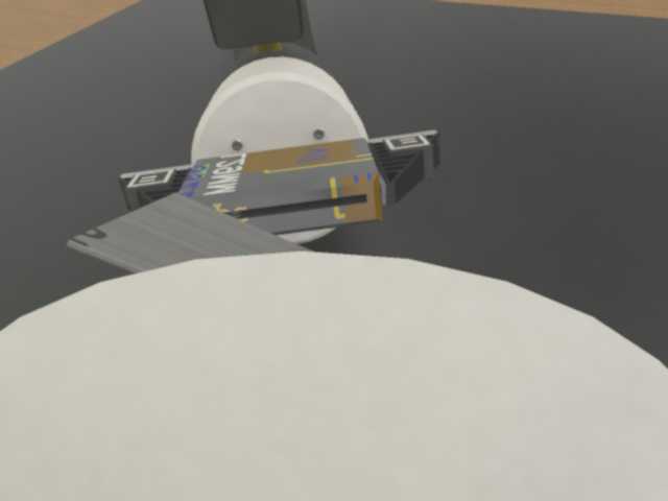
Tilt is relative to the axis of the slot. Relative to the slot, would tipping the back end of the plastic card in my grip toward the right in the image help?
No

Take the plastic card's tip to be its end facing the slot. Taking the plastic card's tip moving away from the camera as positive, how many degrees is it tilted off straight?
17°

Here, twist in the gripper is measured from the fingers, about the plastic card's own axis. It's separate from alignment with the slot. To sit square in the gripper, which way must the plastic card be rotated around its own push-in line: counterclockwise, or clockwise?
It must be rotated counterclockwise, by 25 degrees.

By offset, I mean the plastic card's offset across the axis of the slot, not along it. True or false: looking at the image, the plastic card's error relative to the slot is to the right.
False

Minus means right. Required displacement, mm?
-4 mm

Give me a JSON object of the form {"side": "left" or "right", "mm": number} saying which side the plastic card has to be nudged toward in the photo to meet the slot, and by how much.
{"side": "right", "mm": 4}

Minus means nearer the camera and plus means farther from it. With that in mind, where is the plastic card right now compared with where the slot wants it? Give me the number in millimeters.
-3 mm

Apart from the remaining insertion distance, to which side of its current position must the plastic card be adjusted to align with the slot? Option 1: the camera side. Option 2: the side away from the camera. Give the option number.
2

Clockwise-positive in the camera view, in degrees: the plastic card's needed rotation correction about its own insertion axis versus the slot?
-33°
